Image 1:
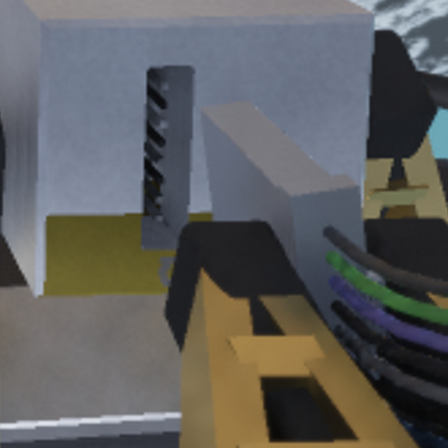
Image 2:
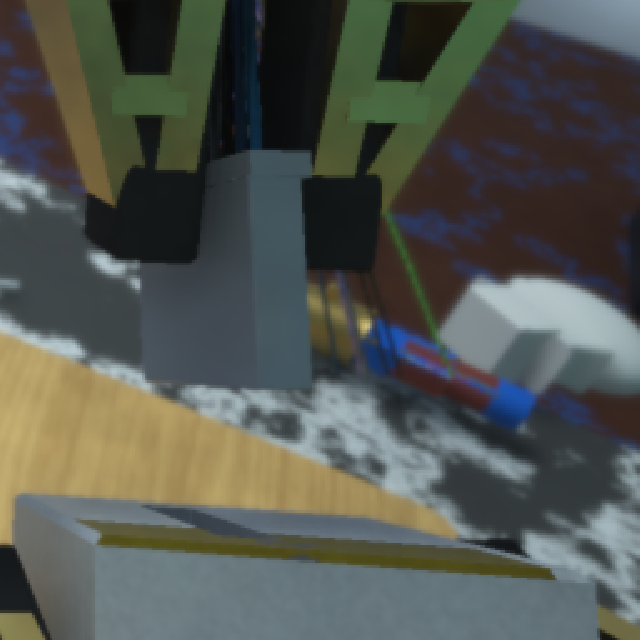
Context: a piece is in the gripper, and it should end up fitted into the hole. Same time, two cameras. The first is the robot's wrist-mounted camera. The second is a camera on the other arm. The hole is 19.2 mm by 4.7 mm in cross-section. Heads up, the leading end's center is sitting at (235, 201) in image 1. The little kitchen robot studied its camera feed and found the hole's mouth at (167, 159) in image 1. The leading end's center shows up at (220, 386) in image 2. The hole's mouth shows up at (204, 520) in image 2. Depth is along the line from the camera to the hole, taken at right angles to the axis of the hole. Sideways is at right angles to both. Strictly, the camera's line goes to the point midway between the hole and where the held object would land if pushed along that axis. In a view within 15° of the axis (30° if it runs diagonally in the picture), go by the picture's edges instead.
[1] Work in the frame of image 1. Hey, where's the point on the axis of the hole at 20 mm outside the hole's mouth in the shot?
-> (259, 258)

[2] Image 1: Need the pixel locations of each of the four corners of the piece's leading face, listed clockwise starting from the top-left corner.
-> (198, 106), (249, 98), (271, 294), (222, 301)

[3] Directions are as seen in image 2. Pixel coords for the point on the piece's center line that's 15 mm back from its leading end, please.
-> (212, 214)

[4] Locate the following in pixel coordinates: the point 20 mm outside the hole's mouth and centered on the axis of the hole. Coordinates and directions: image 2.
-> (200, 283)

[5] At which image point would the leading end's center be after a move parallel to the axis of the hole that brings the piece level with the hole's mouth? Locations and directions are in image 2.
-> (222, 520)

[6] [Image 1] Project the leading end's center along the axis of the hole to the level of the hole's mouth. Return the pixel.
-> (185, 150)

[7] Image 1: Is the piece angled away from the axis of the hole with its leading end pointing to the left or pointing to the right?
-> right

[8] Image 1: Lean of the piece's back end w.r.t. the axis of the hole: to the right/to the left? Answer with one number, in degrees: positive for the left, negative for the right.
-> 2

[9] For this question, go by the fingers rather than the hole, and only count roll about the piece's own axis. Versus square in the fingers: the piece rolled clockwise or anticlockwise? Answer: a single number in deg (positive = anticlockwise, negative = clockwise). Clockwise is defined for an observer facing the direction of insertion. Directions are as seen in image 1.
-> 9

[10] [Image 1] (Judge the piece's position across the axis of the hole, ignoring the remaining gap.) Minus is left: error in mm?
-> 1.9 mm

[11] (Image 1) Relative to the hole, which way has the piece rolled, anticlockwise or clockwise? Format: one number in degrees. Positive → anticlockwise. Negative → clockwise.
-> 9

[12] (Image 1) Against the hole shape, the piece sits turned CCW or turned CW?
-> CCW
